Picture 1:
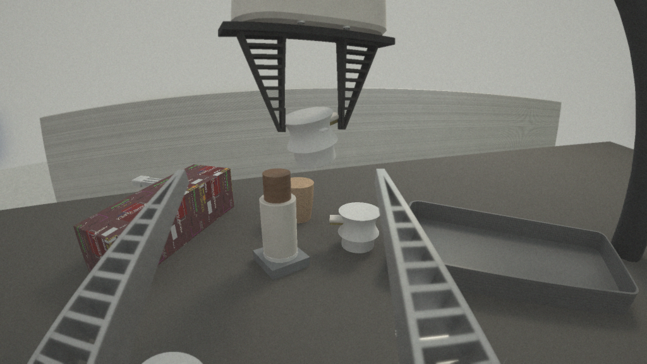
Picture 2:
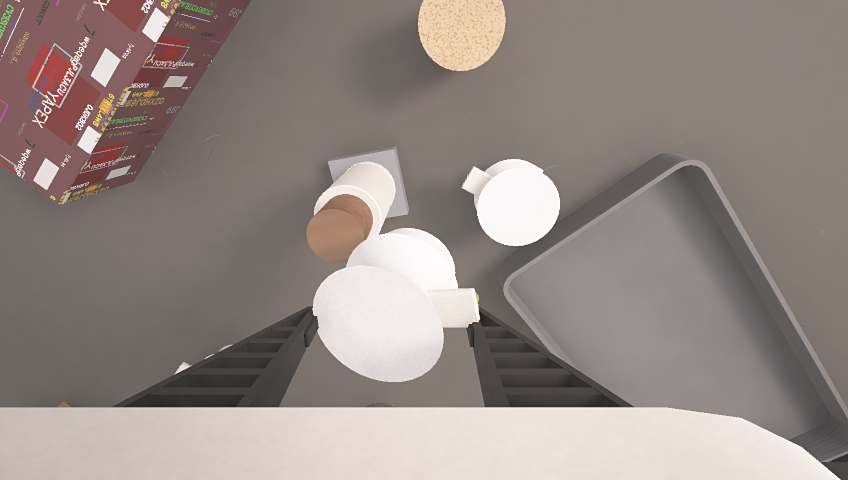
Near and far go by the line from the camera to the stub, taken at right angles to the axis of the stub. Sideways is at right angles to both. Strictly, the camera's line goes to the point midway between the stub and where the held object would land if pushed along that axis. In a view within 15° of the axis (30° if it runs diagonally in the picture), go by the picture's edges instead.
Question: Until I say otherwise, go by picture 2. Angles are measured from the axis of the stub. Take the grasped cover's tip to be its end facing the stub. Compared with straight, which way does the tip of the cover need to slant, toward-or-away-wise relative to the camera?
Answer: Away from the camera
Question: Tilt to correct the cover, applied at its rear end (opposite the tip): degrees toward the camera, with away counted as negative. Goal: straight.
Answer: 8°
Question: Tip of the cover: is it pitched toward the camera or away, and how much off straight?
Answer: Toward, 8°
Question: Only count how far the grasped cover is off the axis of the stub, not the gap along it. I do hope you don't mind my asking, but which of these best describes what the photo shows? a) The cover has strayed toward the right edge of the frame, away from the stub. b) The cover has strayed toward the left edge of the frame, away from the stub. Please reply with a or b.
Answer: a
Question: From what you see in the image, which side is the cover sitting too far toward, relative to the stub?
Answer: The right
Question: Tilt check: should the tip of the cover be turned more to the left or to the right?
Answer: left
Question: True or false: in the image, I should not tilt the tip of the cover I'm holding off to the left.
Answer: False
